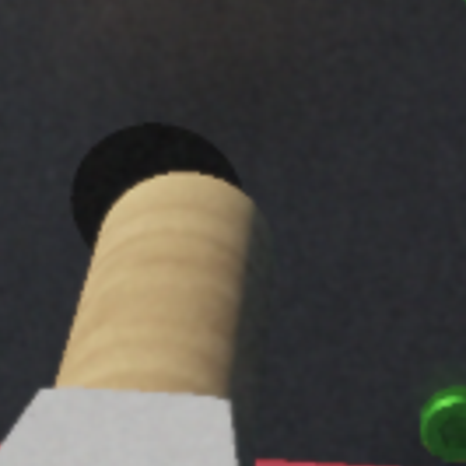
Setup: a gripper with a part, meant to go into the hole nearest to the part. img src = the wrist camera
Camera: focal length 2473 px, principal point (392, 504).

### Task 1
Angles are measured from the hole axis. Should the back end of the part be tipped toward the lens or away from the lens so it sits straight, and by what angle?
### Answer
Away from the lens, 5°

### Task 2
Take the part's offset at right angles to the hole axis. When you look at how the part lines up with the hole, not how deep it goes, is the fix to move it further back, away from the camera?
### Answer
Yes

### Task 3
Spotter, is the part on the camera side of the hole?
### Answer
Yes

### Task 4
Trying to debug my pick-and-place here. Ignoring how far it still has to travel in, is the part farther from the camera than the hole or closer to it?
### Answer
Closer

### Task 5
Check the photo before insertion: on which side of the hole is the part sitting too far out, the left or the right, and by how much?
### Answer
The right, 3 mm
